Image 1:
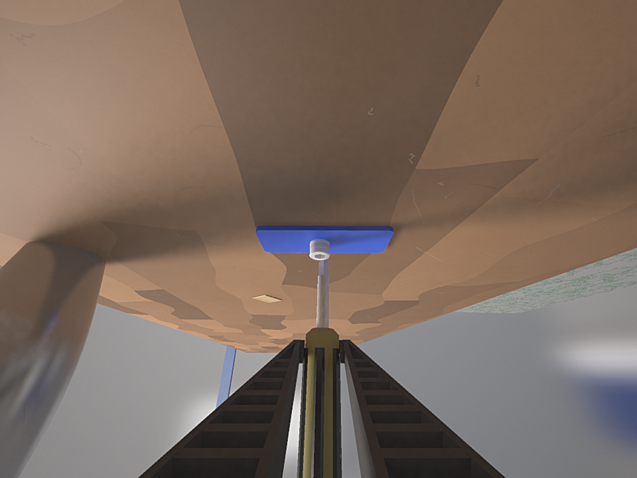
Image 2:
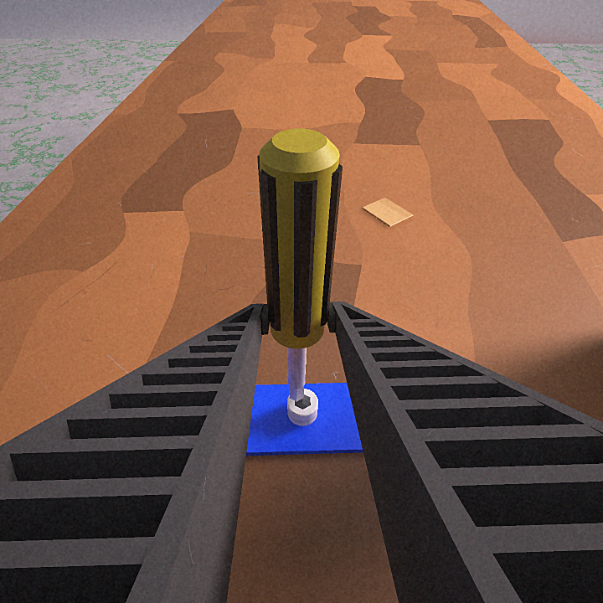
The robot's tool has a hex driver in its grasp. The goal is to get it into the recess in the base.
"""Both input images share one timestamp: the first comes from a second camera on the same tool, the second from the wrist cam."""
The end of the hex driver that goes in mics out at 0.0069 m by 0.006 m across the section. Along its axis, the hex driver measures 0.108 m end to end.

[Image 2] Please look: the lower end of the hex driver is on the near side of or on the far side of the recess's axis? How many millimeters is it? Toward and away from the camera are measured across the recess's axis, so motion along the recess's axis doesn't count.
far side, 1.3 mm

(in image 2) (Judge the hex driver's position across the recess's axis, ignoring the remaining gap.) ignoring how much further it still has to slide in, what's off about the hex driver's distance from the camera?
it's too far

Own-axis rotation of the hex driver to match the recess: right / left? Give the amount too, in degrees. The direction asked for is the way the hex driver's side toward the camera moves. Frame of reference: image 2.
0°

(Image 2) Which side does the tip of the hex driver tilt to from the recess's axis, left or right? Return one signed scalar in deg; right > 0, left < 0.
-1

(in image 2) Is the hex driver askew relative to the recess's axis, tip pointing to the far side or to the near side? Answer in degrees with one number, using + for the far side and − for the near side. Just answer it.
0

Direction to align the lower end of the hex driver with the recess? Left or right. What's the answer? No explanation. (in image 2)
right

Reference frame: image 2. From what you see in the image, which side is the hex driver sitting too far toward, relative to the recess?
The left
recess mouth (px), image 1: (319, 256)
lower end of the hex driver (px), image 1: (323, 261)
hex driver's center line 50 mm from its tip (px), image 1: (322, 347)
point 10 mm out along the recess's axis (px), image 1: (319, 271)
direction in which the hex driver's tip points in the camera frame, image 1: [0.02, -0.87, 0.49]
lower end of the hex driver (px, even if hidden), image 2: (296, 394)
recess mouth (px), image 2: (302, 401)
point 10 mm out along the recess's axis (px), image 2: (302, 388)
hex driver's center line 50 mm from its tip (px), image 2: (297, 314)
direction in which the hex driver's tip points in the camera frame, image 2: [0.00, 0.69, 0.73]
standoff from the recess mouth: 3.1 mm
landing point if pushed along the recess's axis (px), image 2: (296, 398)
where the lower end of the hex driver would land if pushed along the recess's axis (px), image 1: (323, 257)
